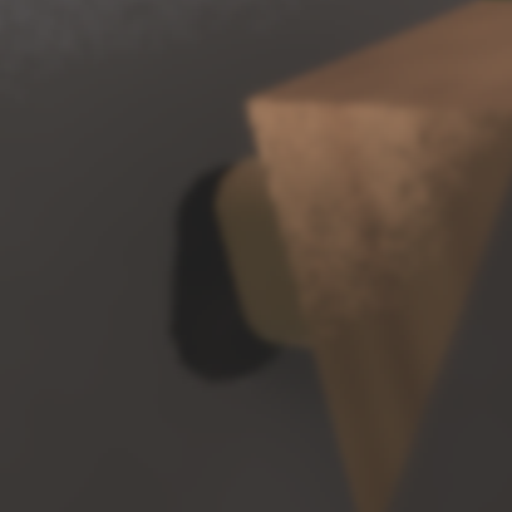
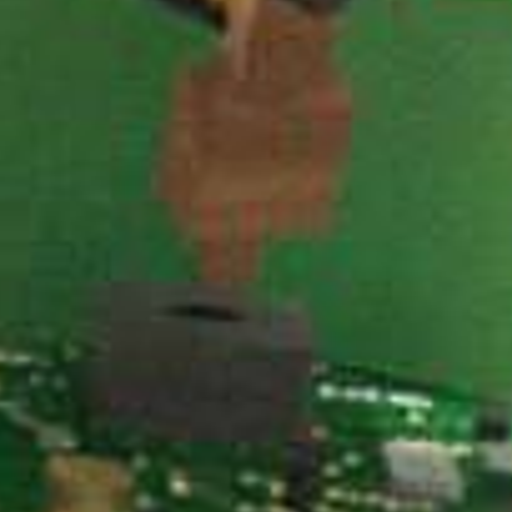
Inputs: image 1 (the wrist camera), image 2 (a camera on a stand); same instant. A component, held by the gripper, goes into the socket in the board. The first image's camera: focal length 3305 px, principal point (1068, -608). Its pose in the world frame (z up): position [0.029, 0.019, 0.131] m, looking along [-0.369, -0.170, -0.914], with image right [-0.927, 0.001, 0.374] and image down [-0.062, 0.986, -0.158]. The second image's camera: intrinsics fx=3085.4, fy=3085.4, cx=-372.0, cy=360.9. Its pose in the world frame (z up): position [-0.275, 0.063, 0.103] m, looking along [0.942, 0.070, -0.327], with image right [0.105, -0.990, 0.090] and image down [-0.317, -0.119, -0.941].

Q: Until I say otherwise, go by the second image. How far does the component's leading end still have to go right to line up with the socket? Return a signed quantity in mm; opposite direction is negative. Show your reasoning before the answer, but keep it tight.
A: Tip at (224, 281), socket at (206, 312)
Gap along the axis ≈ 3.5 mm
Pushed straight in, it lands at (218, 315)
Its miss has a component of 12.1 px right
Scale that way ≈ 10.58 px/mm
Offset = 12.1 / 10.58 = 1.1 mm
=> -1.1
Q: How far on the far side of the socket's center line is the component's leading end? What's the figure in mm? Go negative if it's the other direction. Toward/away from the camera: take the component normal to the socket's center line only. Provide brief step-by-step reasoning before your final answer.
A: Tip at (224, 281), socket at (206, 312)
Gap along the axis ≈ 3.5 mm
Pushed straight in, it lands at (218, 315)
Its miss has a component of 1.3 px closer to the camera
Scale that way ≈ 3.02 px/mm
Offset = 1.3 / 3.02 = 0.4 mm
=> -0.4
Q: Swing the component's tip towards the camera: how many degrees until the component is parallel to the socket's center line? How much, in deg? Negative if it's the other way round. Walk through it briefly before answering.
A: If it were straight, the component would be seen about 74° from end-on
It's seen about 51° from end-on
Its tail end leans 74 - 51 = 23° closer to the camera, so its tip points farther from the camera
=> 23
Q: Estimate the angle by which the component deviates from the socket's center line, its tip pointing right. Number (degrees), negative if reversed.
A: -3
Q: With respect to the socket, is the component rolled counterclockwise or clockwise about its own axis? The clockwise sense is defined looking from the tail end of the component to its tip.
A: counterclockwise
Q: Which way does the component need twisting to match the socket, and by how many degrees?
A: Clockwise, 19°
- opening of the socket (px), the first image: (230, 274)
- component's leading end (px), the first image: (265, 248)
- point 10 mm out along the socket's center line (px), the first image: (277, 302)
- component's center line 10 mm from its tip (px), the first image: (441, 265)
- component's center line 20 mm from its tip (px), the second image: (262, 114)
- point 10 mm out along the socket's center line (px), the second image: (222, 213)
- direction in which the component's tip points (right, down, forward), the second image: [-0.05, 0.75, 0.66]
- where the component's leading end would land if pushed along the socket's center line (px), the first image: (249, 240)
